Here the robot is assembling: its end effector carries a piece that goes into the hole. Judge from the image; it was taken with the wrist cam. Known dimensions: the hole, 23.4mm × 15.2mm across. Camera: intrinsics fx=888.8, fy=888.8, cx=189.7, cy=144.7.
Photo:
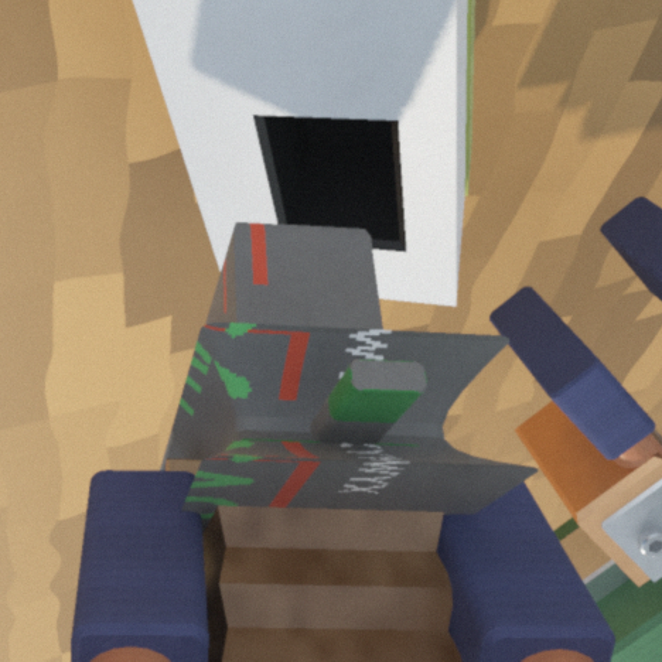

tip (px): (280, 273)
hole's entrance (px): (333, 187)
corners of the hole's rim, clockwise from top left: (261, 120), (390, 125), (399, 247), (287, 238)
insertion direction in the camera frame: [0.26, -0.74, 0.63]
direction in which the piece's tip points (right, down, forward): [0.00, -0.81, 0.58]
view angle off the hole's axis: 51 degrees
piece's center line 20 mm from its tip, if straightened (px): (240, 447)
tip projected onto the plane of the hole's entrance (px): (309, 150)

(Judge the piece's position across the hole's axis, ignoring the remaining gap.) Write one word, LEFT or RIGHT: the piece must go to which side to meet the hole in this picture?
RIGHT

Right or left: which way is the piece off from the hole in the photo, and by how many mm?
Left, 3.9 mm

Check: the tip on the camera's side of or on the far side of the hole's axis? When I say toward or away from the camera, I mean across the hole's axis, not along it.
camera's side

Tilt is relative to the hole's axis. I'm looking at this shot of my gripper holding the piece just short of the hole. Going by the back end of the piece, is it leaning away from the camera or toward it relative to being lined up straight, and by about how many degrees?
Away from the camera, 5°

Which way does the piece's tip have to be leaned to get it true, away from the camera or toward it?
Away

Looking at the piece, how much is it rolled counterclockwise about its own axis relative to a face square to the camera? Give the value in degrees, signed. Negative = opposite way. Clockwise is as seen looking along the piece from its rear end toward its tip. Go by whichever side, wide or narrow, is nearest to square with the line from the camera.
-13

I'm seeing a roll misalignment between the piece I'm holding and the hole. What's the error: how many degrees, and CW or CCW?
19° CW

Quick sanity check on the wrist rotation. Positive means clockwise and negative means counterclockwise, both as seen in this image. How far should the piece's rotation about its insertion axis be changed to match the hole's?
-19°

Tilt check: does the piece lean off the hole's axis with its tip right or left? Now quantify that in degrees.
15 degrees left
